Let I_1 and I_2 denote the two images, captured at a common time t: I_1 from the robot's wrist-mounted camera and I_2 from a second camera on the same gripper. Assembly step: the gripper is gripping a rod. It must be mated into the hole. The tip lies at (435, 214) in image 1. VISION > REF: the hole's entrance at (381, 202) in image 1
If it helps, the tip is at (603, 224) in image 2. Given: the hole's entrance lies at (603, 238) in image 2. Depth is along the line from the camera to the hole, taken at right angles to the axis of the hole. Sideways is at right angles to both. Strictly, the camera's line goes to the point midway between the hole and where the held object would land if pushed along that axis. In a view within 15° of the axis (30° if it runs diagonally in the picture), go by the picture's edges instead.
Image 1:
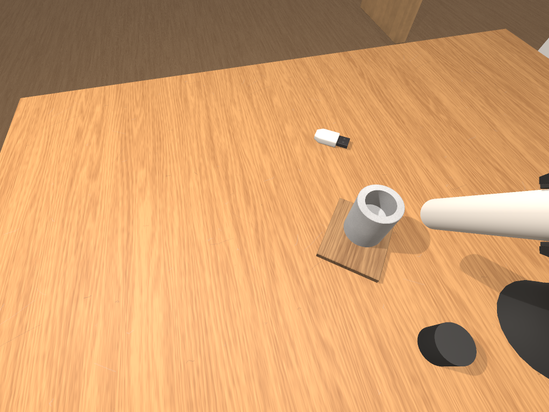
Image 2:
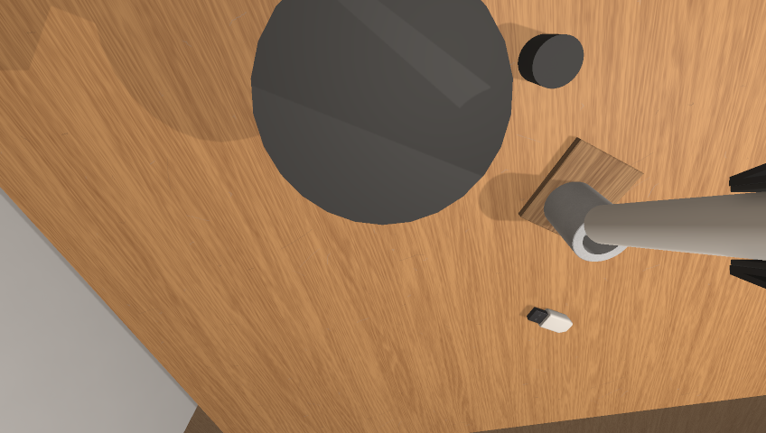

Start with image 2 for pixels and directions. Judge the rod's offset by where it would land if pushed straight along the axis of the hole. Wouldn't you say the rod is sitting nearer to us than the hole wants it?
Yes
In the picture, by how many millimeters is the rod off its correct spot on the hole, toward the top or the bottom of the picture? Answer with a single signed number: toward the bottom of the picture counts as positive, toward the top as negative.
-4.7 mm
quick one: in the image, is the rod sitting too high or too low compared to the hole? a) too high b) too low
a
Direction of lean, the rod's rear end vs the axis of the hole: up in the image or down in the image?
up
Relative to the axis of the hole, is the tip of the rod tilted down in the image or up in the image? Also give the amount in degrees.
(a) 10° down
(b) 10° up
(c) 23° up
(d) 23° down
d
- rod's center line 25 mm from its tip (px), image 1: (466, 214)
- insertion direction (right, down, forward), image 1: [0.00, 0.52, 0.86]
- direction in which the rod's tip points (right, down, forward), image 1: [0.01, 0.01, 1.00]
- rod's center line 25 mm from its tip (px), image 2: (643, 224)
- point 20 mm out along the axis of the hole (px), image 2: (625, 259)
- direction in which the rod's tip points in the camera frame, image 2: [0.01, 0.01, 1.00]
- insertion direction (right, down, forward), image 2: [0.01, -0.49, 0.87]
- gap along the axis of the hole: 22.9 mm
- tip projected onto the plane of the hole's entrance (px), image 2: (579, 202)
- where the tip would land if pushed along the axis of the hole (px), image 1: (417, 231)
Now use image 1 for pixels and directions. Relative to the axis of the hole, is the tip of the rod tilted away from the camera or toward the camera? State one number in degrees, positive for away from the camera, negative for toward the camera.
23
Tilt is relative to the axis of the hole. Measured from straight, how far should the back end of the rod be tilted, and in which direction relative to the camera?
23°, away from the camera
